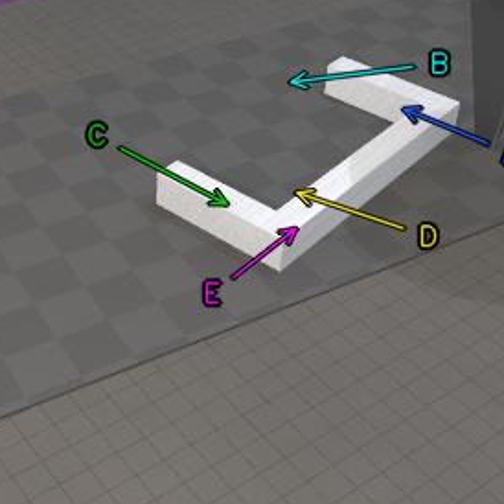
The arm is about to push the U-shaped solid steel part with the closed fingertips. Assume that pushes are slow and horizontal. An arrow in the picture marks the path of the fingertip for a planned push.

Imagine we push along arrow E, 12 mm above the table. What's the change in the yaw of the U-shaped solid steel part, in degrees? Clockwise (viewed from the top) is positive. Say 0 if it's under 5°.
0
